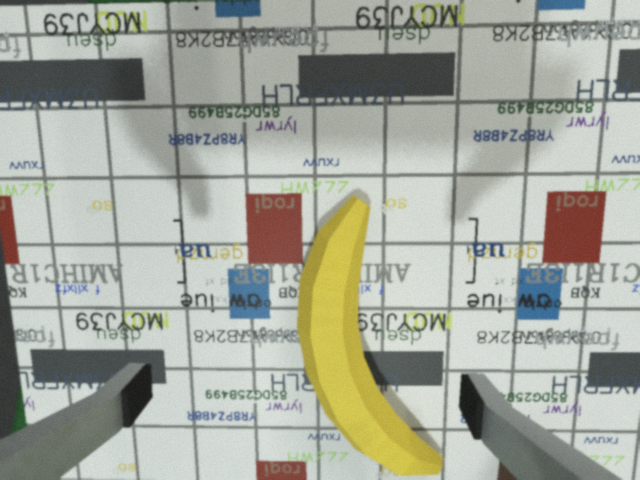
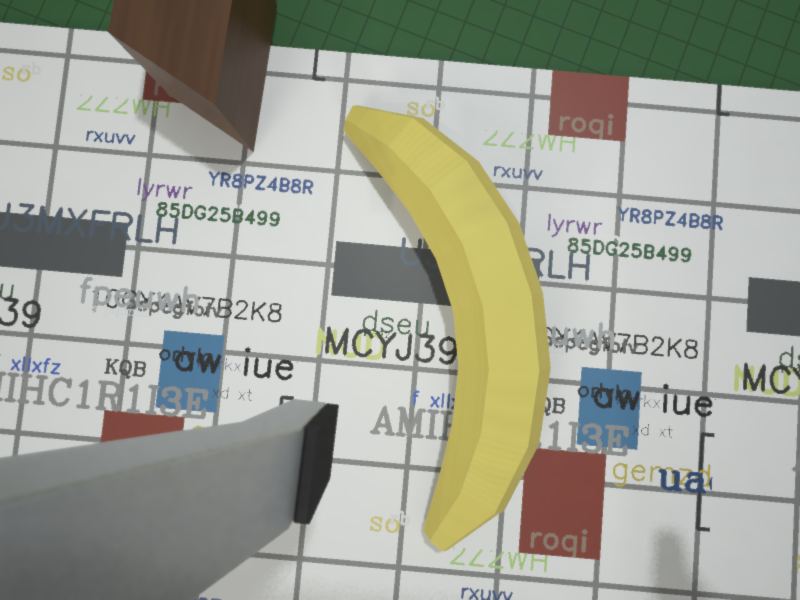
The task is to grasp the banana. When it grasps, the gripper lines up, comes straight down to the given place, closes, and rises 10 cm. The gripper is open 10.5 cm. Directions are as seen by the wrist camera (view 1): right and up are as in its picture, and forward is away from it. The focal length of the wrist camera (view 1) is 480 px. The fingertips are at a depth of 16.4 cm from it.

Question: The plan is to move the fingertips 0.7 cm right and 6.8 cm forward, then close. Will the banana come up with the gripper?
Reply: No.

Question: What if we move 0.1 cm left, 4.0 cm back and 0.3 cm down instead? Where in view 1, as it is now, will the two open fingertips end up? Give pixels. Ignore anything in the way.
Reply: [95, 438] and [502, 452]

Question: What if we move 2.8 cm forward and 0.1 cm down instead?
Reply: [176, 361] and [438, 369]

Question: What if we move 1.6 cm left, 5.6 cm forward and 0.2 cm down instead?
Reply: [159, 349] and [387, 356]

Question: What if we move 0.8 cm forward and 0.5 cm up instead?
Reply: [160, 360] and [452, 369]

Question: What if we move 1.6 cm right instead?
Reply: [199, 380] and [507, 390]

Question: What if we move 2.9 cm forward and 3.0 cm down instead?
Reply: [177, 432] and [437, 441]
